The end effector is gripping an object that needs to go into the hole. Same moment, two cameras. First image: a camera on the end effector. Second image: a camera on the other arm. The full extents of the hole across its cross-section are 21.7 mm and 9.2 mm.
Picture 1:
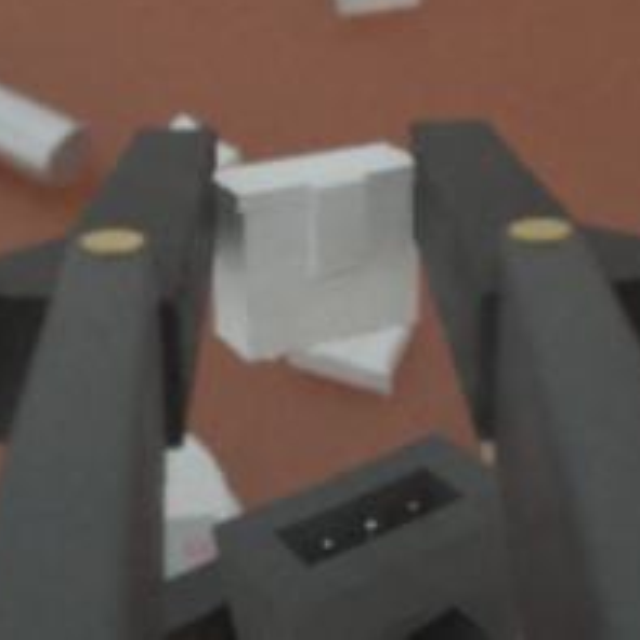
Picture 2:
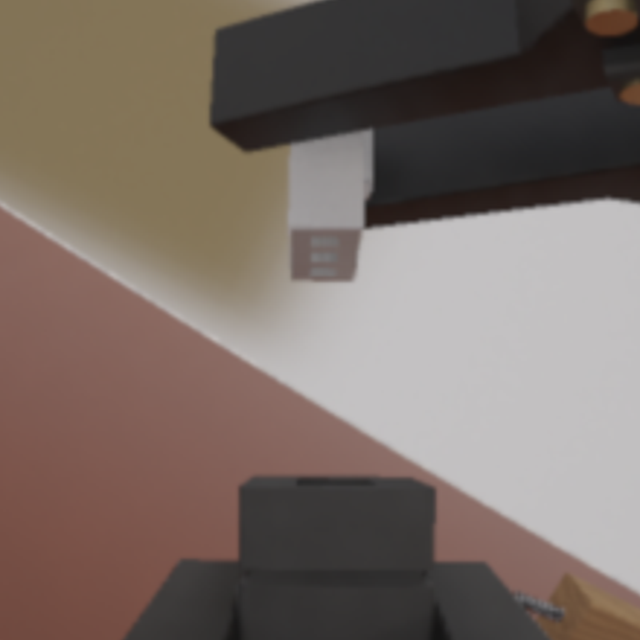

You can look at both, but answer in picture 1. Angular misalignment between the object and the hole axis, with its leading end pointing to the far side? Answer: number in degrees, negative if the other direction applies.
-3
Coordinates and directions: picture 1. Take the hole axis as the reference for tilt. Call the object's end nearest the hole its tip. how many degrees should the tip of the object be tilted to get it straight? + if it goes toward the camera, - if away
-3°
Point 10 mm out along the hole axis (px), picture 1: (358, 451)
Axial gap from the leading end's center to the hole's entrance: 0.0272 m
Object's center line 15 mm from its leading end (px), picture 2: (325, 145)
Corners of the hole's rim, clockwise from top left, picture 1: (272, 531), (424, 466), (465, 496), (307, 568)
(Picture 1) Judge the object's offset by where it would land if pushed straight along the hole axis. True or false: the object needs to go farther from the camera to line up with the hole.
False
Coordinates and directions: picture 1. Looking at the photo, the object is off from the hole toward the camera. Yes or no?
No
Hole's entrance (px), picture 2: (334, 481)
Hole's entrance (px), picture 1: (369, 515)
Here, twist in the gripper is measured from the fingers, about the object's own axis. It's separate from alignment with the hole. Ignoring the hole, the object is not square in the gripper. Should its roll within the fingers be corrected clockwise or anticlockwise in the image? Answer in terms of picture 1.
Clockwise
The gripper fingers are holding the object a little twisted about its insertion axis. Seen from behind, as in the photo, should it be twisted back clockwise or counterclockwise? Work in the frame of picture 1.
Clockwise
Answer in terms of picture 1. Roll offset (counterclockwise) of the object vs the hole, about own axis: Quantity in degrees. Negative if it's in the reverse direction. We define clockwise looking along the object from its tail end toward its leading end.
0
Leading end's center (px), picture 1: (317, 330)
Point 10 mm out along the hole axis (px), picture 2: (335, 399)
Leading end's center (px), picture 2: (324, 257)
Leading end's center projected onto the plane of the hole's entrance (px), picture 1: (350, 515)
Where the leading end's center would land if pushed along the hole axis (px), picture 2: (322, 481)
